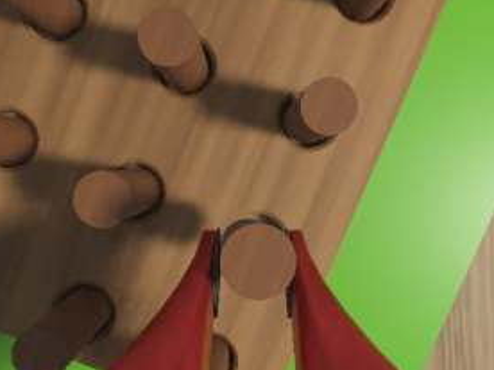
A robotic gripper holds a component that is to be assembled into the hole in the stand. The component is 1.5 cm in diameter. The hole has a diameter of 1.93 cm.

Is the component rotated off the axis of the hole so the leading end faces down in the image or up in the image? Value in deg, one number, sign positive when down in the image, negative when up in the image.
5.2

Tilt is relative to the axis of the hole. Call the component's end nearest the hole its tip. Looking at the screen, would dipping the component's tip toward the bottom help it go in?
No

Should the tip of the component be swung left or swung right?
It should be swung right.

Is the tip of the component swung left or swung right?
It's swung left.

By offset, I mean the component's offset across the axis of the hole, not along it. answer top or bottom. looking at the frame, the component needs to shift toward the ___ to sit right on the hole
bottom

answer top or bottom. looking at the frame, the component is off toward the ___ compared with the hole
top

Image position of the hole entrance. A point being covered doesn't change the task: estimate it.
[256, 242]

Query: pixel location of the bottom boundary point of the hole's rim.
[256, 270]

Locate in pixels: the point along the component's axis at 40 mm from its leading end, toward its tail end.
[256, 258]

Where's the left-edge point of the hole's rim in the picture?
[228, 242]

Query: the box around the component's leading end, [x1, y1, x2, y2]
[221, 218, 272, 270]

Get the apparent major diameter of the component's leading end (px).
52 px

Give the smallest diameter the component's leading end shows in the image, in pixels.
51 px

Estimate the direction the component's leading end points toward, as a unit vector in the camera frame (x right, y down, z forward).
[-0.06, 0.01, 1.00]

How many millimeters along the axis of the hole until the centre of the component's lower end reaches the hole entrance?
Can't tell exactly from nearly end-on: about 17 to 35 mm. A side view would settle it.

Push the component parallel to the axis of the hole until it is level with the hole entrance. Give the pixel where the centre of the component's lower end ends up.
[245, 232]

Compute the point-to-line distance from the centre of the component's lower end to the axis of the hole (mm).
5.0 mm
